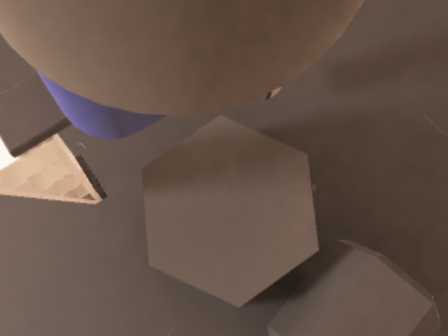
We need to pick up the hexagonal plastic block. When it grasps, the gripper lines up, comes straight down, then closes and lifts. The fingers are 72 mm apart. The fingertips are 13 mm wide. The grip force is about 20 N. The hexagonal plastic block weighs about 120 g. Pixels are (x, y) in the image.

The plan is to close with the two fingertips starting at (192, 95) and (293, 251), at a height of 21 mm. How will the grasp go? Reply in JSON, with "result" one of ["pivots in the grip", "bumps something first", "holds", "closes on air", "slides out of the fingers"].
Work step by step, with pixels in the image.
Way in: a finger hits the hexagonal plastic block at (287, 257).
Answer: {"result": "bumps something first"}
